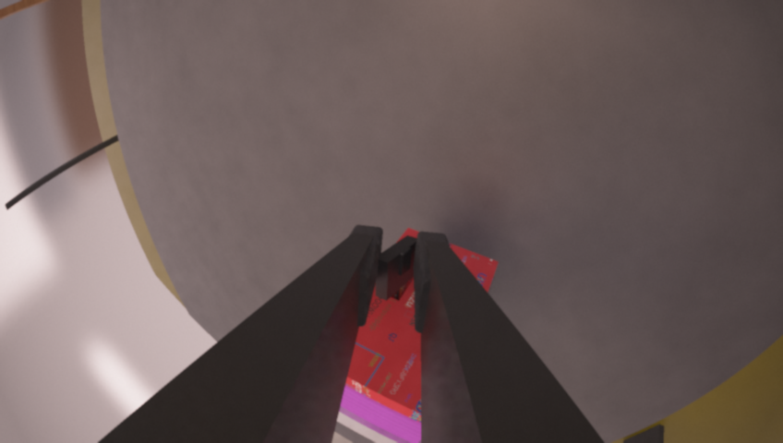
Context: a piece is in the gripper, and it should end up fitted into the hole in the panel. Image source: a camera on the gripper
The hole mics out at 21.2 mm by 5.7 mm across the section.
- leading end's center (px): [395, 286]
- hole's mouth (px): [404, 281]
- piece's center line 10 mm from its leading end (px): [397, 264]
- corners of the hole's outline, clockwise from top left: [408, 263], [420, 268], [398, 300], [386, 295]
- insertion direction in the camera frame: [-0.08, 0.79, 0.60]
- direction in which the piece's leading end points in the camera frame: [-0.04, 0.91, 0.40]
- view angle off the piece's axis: 54°
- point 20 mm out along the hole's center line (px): [409, 245]
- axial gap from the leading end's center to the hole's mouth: 0.5 cm
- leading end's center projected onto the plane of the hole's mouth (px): [394, 294]
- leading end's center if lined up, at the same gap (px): [405, 272]
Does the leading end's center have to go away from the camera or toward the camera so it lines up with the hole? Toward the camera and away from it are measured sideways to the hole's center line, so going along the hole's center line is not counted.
away
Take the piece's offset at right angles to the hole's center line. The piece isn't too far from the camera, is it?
No, it isn't.
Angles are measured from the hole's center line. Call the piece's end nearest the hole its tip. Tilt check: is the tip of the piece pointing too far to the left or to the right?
right
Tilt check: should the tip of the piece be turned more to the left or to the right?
left
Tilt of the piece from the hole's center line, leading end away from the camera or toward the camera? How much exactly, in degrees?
toward, 13°
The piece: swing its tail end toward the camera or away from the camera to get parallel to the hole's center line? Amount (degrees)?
toward, 13°
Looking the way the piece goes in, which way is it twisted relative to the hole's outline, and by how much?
Clockwise, 6°
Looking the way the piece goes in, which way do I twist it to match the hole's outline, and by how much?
Counterclockwise, 6°
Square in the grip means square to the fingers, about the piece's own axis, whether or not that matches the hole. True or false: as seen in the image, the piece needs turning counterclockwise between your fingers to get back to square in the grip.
True
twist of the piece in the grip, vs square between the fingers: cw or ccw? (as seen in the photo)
cw
